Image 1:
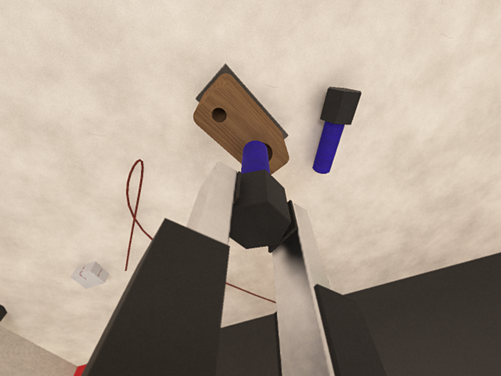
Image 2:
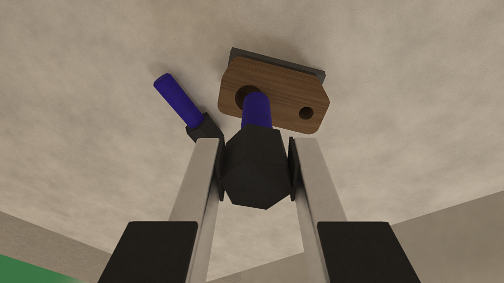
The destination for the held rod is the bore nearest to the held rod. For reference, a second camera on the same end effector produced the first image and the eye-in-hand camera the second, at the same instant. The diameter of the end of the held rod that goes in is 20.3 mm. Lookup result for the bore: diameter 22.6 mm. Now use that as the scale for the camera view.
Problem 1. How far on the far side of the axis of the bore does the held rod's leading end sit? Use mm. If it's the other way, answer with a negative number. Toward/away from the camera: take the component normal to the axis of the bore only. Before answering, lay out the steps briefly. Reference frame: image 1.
Image 1: tip at [255, 151], bore at [259, 154]
Image 2: tip at [256, 103], bore at [249, 99]
Let g be the gap along the axis, d the offset away from image 1's camera, and s the offset to the right in image 1
s ≈ -3.3 mm
In image 1 it looks -2.8 mm out along the axis: 0.5 g + 0.87 d + 0.02 s = -2.8
In image 2 it looks 1.6 mm out along the axis: 0.39 g - 0.57 d + 0.72 s = 1.6
Solving: g = 3.0 mm, d = -4.9 mm
Answer: -4.9
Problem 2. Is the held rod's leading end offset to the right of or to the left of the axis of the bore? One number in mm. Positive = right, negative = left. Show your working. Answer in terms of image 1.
Tip at [255, 151], bore at [259, 154]
Gap along the axis ≈ 3.1 mm
Pushed straight in, it lands at [255, 149]
Its miss has a component of 3.9 px left
Scale that way ≈ 1.18 px/mm
Offset = 3.9 / 1.18 = 3.3 mm
Answer: -3.3
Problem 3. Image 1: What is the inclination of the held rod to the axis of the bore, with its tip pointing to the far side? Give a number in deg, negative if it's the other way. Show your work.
If it were straight, the held rod would be seen about 29° from end-on
It's seen about 25° from end-on
Its rear end leans 29 - 25 = 4° to the near side, so its tip points to the far side
Answer: 4
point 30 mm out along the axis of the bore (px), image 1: [261, 174]
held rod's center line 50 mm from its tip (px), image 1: [255, 184]
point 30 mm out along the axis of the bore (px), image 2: [245, 116]
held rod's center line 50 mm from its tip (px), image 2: [256, 139]
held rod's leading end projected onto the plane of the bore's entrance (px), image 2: [256, 101]
